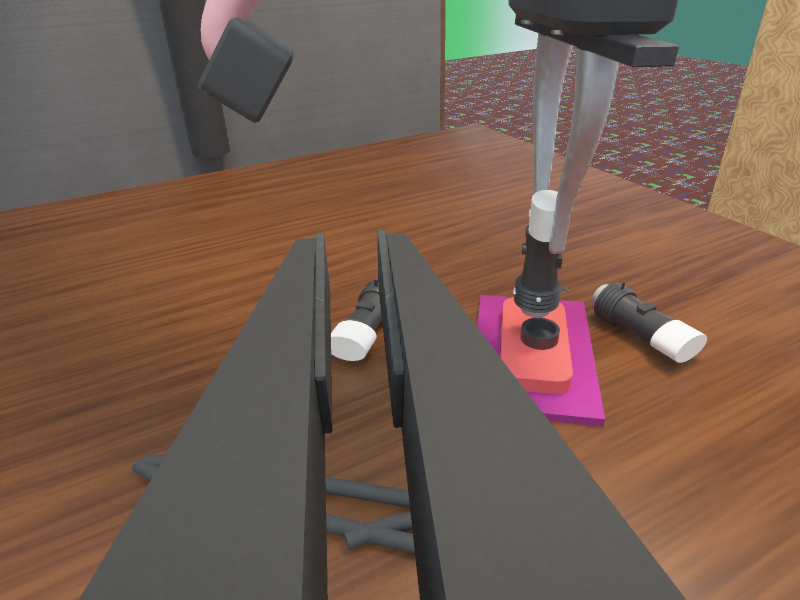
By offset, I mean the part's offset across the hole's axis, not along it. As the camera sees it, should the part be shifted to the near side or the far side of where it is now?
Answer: the near side

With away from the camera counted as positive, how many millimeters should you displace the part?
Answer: -2 mm

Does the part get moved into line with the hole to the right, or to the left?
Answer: right
